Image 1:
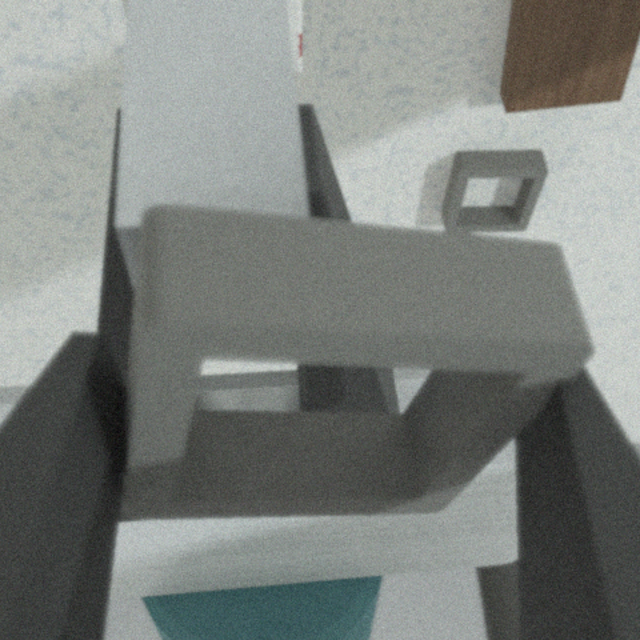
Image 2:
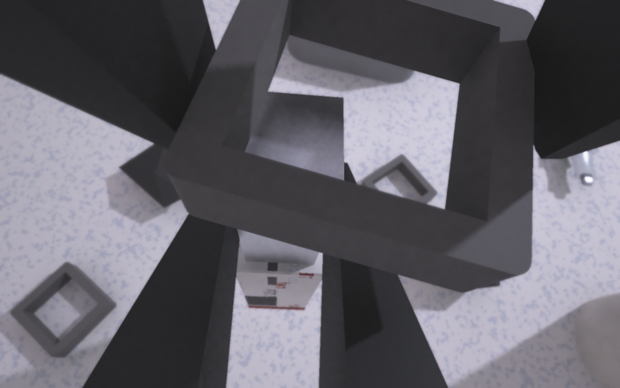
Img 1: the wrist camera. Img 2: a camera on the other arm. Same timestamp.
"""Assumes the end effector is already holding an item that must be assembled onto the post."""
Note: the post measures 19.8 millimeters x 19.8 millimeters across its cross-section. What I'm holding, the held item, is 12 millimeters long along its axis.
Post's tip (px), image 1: (222, 282)
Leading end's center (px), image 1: (320, 345)
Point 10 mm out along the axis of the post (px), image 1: (224, 356)
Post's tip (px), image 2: (288, 138)
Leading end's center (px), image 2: (356, 131)
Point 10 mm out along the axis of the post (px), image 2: (291, 104)
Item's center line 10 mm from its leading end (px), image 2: (373, 91)
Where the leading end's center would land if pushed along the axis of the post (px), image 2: (348, 155)
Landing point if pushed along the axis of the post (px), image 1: (314, 291)

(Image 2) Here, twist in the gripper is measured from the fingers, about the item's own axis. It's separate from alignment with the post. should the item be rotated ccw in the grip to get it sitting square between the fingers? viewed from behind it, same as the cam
yes

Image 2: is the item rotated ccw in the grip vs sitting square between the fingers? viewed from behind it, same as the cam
no

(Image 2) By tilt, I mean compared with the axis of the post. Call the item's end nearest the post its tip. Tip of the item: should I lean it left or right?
Right.

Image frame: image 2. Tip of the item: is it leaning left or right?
Left.

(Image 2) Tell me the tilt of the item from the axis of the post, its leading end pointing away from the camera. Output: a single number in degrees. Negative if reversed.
0.2

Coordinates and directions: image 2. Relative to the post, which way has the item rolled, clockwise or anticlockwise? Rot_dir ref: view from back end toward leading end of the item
Clockwise

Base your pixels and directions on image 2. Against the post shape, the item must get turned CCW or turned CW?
CCW

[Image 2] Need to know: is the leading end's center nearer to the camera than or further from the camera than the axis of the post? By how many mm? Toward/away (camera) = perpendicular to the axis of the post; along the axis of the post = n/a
Nearer, 0.7 mm
